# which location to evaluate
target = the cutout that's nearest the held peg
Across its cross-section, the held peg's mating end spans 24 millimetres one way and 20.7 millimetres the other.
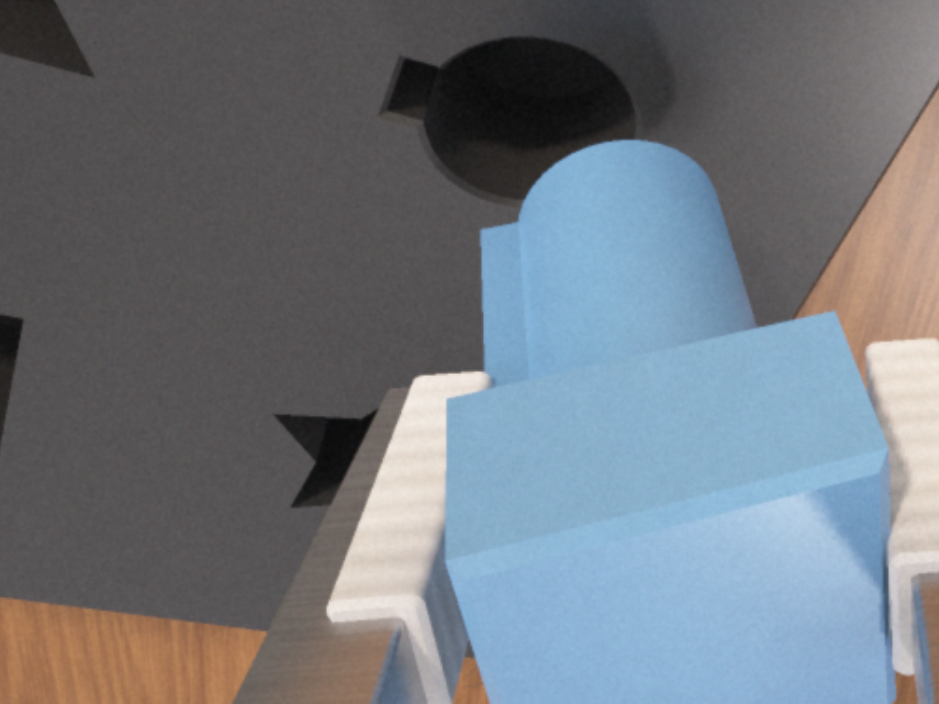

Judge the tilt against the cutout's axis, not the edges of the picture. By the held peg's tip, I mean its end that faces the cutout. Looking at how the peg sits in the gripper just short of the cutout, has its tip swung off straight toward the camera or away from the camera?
Its tip has swung 6.1° away from the camera.

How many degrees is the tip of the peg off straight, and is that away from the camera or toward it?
6.1°, away from the camera

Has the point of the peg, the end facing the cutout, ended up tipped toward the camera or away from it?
Away from it

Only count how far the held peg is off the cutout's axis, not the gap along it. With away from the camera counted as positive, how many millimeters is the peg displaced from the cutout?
2.1 mm

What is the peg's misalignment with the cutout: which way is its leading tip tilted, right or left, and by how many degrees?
Left, 8.0 degrees

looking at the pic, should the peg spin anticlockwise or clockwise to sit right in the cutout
clockwise

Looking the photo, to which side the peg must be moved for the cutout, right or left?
Left
